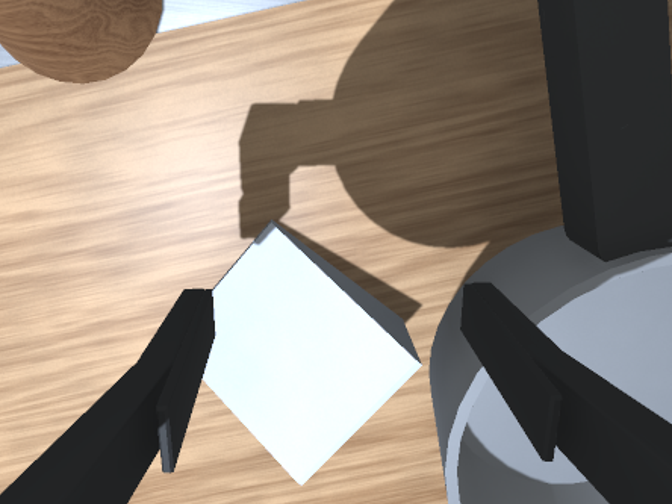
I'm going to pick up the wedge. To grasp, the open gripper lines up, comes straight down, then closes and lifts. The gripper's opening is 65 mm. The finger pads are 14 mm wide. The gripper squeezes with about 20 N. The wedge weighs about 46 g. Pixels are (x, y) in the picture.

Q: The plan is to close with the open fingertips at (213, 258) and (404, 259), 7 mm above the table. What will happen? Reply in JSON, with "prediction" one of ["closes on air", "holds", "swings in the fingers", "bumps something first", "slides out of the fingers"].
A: {"prediction": "slides out of the fingers"}
